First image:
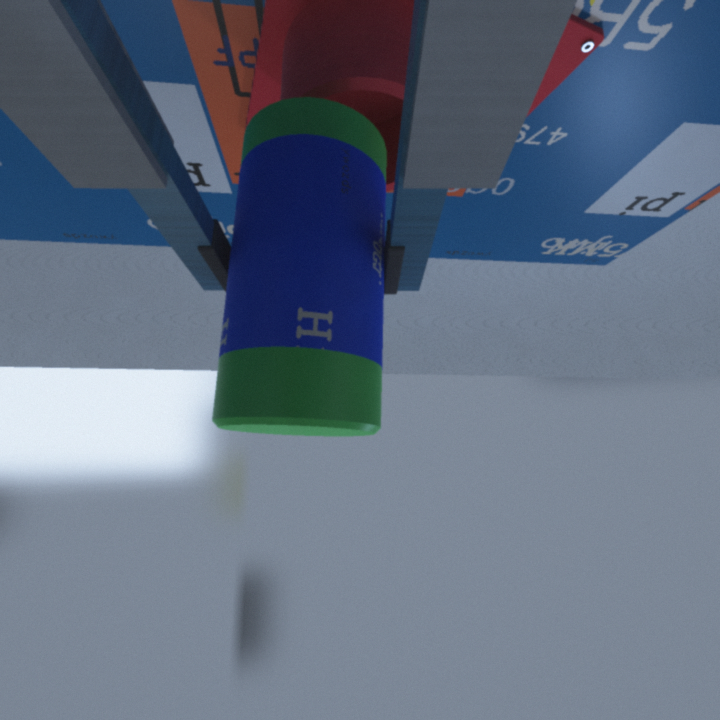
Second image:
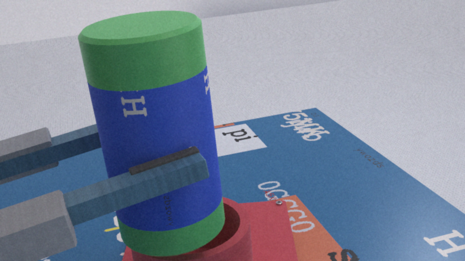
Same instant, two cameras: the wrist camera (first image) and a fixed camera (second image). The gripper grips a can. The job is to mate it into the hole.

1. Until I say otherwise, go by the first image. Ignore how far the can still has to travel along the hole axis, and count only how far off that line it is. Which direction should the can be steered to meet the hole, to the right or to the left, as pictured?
It should be steered to the right.
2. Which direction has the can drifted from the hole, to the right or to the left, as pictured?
It has drifted to the left.
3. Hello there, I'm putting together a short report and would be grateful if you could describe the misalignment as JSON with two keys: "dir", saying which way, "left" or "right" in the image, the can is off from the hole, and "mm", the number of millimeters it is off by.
{"dir": "left", "mm": 18.9}
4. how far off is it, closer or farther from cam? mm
closer, 12.3 mm
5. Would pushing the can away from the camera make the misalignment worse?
No
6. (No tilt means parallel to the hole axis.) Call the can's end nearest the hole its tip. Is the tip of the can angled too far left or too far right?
Too far right
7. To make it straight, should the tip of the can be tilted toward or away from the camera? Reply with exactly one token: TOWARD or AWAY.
TOWARD
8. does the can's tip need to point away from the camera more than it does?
no
